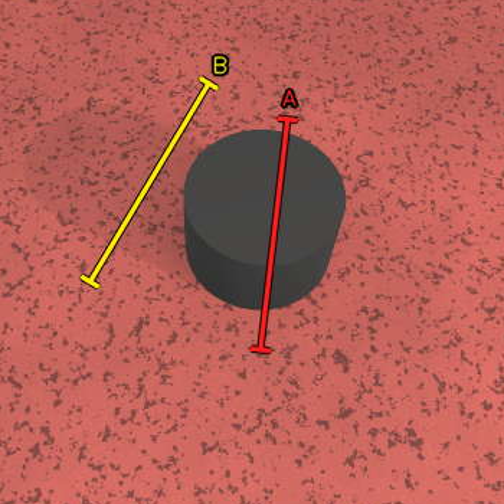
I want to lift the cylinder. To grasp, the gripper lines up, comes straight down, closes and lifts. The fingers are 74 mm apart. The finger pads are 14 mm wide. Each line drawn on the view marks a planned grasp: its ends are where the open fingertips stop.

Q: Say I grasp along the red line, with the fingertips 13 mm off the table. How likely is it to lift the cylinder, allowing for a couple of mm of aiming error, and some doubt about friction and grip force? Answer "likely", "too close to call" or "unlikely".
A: likely
